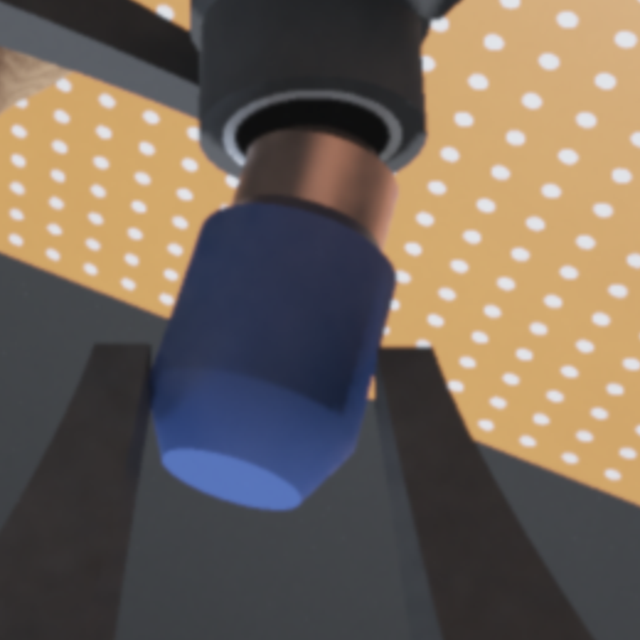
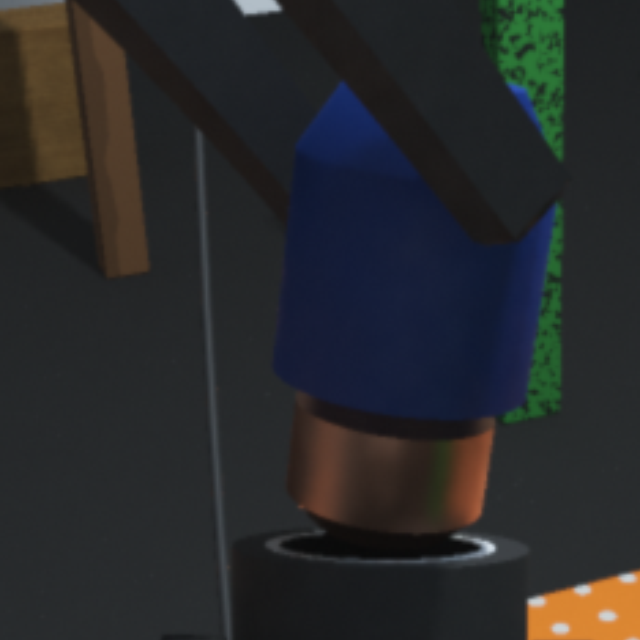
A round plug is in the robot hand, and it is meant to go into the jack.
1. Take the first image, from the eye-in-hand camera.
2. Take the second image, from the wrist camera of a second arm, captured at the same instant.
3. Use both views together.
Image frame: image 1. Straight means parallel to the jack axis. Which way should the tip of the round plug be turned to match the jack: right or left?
Left

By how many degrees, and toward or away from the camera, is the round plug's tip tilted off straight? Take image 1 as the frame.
2 degrees, away from the camera.

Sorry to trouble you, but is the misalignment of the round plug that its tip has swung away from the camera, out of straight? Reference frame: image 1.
Yes

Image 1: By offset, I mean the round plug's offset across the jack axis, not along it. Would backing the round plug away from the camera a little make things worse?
Yes

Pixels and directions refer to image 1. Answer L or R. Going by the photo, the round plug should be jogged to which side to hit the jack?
L
